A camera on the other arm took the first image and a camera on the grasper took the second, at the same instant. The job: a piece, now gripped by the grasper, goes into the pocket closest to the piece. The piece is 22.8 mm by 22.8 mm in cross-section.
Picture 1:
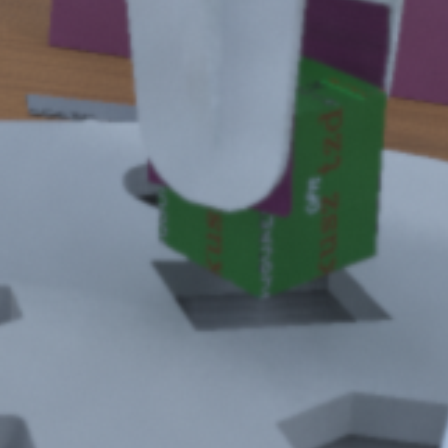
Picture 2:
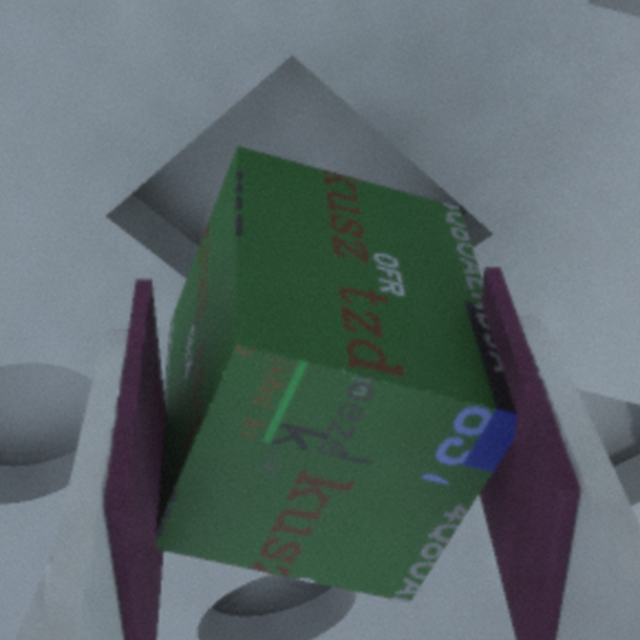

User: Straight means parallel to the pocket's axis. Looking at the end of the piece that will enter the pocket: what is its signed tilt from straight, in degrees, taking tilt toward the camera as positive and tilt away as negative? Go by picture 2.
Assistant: -3°
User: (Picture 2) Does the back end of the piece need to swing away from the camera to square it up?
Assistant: Yes
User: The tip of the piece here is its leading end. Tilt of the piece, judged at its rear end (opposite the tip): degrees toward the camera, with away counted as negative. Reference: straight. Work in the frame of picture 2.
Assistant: 3°
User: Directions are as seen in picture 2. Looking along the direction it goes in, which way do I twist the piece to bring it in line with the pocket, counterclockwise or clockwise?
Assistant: Twist it 25° clockwise.
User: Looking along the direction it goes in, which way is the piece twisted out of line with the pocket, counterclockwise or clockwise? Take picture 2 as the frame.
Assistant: It's twisted 25° counterclockwise out of line.
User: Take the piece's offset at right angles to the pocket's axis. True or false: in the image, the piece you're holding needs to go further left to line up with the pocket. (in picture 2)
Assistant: True
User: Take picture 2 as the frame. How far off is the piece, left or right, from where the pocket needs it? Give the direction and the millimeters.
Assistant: 2.0 mm right
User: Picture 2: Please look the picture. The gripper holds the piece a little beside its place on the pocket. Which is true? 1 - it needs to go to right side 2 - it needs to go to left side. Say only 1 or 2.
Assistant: 2
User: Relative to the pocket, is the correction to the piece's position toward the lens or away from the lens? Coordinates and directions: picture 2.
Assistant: Away from the lens
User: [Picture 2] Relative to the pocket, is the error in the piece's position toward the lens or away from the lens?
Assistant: Toward the lens
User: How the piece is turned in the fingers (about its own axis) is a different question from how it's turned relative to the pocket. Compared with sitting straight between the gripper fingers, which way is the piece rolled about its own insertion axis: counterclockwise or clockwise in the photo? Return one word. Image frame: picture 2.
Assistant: clockwise
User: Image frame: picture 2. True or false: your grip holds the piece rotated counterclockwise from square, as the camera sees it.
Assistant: False
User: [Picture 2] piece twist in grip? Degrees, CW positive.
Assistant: +20°
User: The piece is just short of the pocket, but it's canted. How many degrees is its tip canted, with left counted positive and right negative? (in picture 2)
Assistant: +7°
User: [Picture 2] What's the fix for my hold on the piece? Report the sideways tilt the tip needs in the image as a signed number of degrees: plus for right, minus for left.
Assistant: 7°
